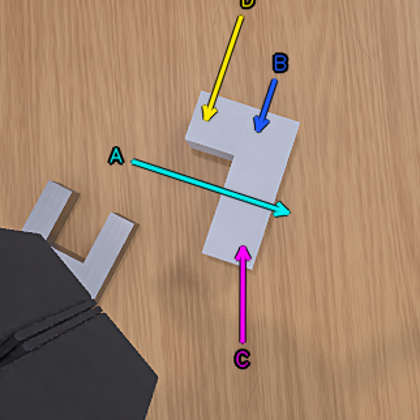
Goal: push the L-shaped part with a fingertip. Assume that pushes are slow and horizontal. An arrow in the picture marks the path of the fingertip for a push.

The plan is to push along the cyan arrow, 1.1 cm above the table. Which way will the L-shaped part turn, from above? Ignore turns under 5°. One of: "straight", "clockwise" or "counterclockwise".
counterclockwise
